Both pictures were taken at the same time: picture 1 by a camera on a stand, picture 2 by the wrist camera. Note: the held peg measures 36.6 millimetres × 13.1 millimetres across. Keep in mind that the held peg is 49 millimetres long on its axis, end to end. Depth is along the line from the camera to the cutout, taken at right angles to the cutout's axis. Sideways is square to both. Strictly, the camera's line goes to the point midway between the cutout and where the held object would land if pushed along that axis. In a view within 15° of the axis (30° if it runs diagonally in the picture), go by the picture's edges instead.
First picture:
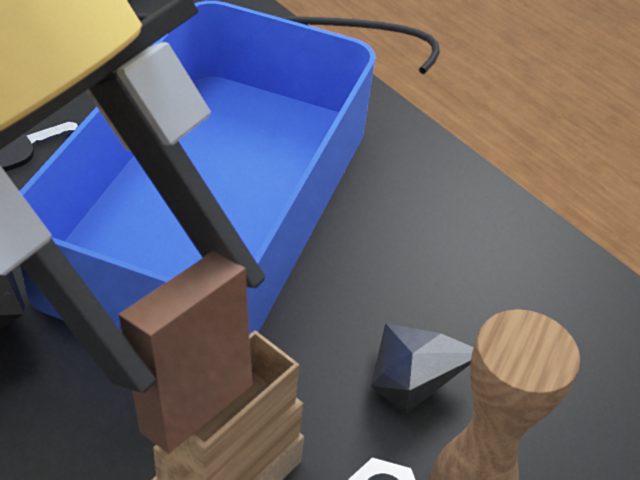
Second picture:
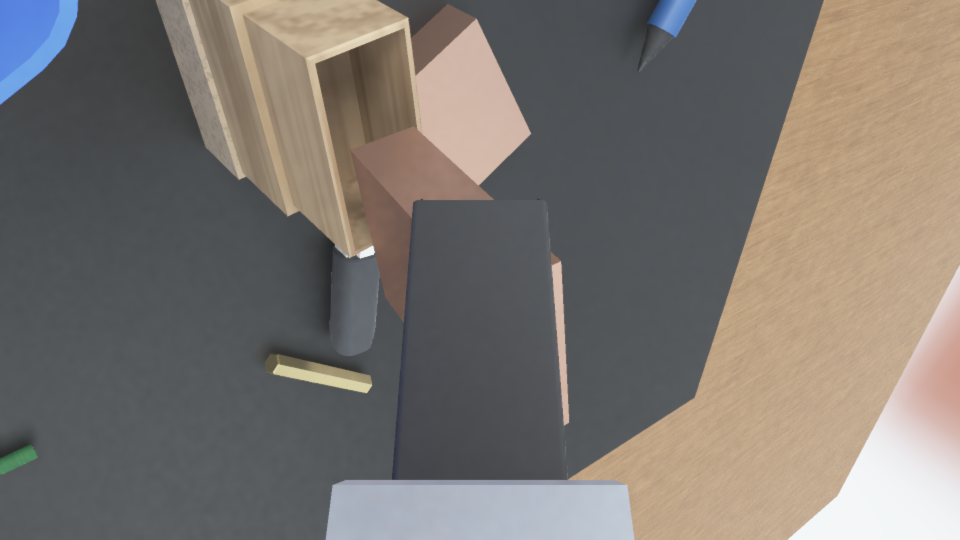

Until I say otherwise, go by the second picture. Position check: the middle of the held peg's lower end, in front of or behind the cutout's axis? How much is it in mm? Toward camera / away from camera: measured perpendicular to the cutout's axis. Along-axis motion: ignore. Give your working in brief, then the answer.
The second picture: leading end at (398, 217), cutout at (378, 146)
The first picture: leading end at (197, 407), cutout at (231, 385)
Let g be the gap along the axis, d the offset away from the second picture's camera, and s the offset downward in the second picture
s ≈ 8.2 mm
In the second picture it looks 11.5 mm out along the axis: 0.67 g + 0.74 d - 0.03 s = 11.5
In the first picture it looks -7.0 mm out along the axis: 0.56 g - 0.81 d + 0.15 s = -7.0
Solving: g = 3.6 mm, d = 12.6 mm
Final answer: Behind, 12.6 mm
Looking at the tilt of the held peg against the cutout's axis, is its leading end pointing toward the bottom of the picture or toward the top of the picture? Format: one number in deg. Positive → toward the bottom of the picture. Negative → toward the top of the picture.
-5
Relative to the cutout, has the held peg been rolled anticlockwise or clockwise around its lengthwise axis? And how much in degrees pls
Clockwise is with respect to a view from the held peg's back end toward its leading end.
Anticlockwise, 1°
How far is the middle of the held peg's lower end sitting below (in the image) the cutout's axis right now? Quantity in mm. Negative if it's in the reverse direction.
8.2
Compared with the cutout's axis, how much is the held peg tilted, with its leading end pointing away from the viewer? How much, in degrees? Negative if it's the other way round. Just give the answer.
8
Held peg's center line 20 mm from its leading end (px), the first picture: (192, 363)
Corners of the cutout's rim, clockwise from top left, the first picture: (164, 408), (255, 333), (294, 364), (204, 442)
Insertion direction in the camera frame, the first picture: [-0.08, 0.69, 0.72]
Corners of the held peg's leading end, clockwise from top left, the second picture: (350, 149), (413, 126), (440, 274), (385, 298)
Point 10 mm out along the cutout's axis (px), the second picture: (408, 169)
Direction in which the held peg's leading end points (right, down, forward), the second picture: [-0.49, -0.52, 0.70]
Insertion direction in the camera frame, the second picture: [-0.62, -0.50, 0.60]
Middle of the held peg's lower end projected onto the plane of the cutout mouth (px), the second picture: (389, 209)
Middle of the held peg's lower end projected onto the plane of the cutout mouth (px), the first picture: (197, 413)
